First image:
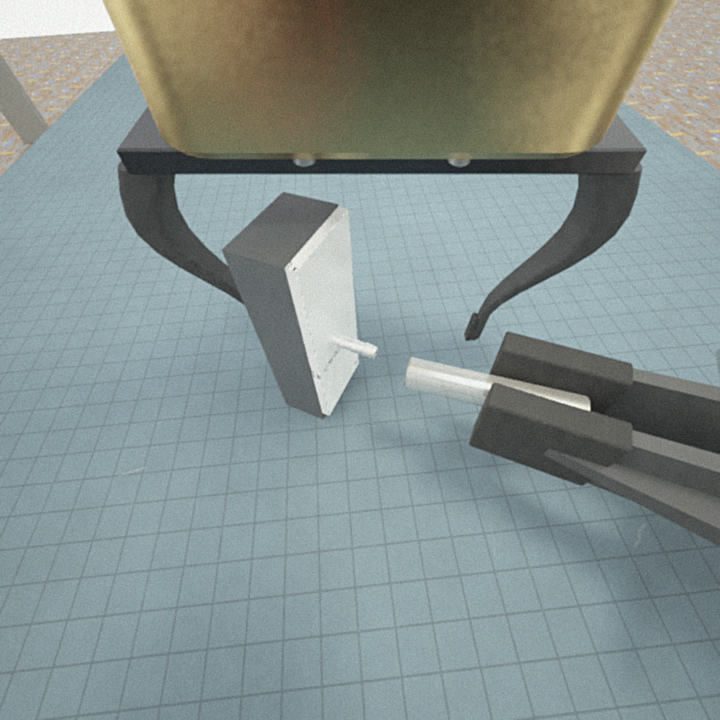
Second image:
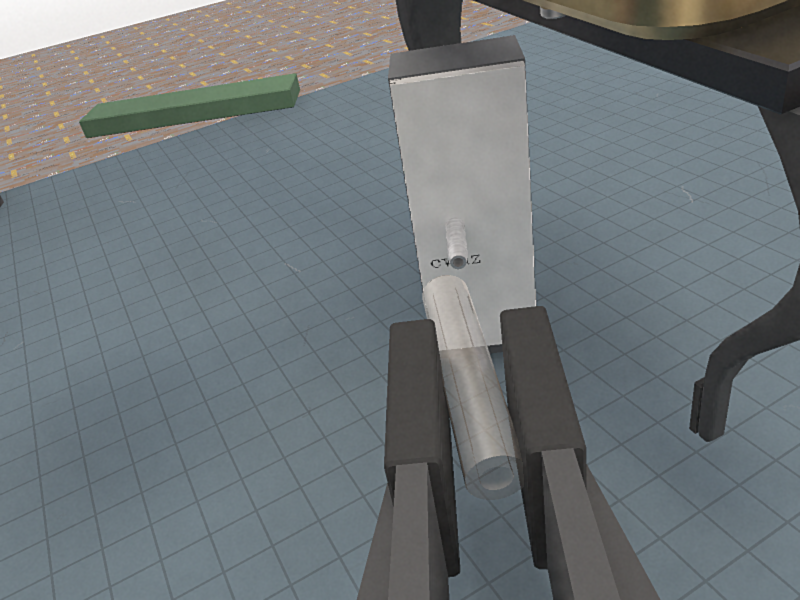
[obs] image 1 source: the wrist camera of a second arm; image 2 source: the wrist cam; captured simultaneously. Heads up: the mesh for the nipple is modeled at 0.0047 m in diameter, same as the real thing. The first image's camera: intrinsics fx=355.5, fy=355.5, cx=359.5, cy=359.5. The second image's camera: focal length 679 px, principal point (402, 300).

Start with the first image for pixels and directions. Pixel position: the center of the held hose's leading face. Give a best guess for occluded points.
(407, 372)

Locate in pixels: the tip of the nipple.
(375, 353)

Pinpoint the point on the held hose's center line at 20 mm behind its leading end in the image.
(475, 388)

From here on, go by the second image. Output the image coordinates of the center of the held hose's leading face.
(445, 293)

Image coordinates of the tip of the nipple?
(458, 262)

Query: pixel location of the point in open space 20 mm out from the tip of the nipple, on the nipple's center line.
(463, 317)

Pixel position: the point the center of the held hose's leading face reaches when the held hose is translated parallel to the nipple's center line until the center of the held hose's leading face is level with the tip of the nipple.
(443, 262)

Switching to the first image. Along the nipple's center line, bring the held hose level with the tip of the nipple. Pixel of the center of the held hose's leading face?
(371, 360)

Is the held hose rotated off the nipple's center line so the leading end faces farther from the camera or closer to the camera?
Closer

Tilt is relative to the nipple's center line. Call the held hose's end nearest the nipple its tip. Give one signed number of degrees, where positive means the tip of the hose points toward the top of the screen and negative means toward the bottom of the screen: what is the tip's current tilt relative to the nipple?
-6

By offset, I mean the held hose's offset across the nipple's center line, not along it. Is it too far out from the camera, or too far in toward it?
Too far in toward the camera, 2.1 mm.

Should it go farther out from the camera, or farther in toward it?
Farther out from the camera, 2.1 mm.

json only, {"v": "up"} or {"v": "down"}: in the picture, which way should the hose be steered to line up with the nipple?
{"v": "up"}

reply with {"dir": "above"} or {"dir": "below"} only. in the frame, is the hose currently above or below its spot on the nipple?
{"dir": "below"}

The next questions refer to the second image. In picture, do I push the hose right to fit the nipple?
Yes
